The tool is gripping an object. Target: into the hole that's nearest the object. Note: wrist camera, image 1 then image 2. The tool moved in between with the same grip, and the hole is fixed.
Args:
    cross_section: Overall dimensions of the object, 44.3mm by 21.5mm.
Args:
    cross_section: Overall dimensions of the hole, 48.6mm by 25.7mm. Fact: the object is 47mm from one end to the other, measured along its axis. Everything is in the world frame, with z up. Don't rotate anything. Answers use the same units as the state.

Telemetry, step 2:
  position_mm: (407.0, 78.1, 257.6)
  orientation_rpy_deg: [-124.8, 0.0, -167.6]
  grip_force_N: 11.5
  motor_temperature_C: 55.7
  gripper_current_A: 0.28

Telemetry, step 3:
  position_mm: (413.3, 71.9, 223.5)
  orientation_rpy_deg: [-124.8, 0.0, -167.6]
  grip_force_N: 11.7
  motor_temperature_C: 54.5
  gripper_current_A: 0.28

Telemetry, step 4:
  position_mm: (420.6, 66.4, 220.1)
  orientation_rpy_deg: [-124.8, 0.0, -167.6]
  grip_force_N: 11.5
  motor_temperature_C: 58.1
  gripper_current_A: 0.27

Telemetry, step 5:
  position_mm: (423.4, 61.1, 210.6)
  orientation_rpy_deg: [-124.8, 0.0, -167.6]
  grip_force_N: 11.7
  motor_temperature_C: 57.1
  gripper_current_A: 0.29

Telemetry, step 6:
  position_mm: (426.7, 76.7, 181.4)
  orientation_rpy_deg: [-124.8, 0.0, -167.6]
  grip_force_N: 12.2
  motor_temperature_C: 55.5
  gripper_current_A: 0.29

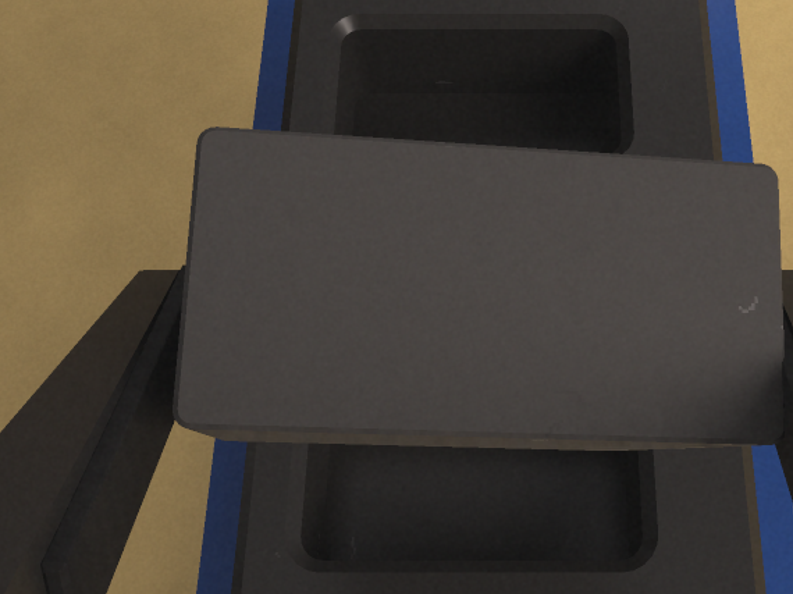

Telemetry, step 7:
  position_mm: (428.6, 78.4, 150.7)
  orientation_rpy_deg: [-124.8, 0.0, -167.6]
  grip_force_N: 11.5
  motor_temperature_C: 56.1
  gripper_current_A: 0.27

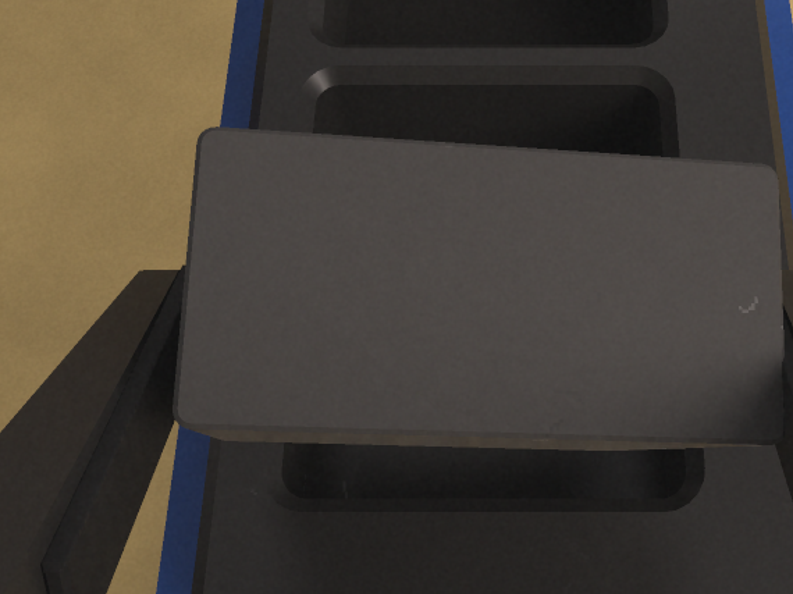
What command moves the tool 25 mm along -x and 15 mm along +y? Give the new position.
(403.6, 93.4, 150.7)
